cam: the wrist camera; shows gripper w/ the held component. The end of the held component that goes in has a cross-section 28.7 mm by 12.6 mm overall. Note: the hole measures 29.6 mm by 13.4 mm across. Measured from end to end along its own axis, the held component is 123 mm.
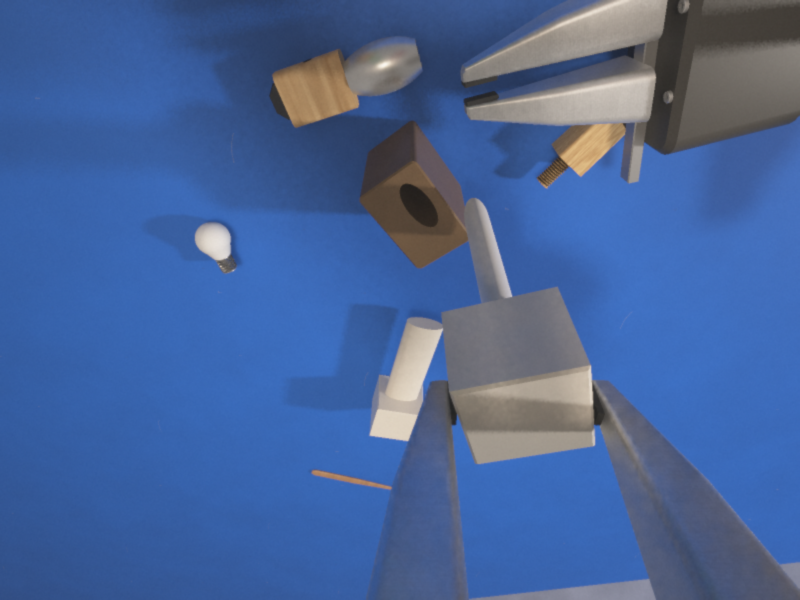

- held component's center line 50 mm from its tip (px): [491, 280]
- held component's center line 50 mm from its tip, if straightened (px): [490, 279]
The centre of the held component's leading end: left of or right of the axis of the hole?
right
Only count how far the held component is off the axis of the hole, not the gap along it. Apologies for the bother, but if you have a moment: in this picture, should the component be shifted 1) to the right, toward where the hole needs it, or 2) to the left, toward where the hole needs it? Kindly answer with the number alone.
2
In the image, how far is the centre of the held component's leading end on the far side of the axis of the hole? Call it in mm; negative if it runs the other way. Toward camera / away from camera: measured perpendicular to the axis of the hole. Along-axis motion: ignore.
10.3
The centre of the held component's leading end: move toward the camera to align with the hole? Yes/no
yes
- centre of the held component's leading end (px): [477, 222]
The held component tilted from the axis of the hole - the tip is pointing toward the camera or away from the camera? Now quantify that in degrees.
toward, 1°
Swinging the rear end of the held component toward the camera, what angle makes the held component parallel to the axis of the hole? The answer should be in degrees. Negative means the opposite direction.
1
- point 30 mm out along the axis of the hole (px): [420, 235]
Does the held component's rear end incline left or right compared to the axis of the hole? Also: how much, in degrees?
0°
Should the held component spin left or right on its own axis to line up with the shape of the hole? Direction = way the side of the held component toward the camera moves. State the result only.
left
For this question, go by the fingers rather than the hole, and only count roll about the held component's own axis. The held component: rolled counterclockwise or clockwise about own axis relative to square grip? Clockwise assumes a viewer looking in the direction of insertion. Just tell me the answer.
counterclockwise
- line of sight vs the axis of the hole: 27°
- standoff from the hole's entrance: 8.5 mm
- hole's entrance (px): [419, 206]
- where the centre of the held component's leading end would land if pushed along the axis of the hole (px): [475, 214]
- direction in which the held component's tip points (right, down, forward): [0.00, -0.64, 0.77]
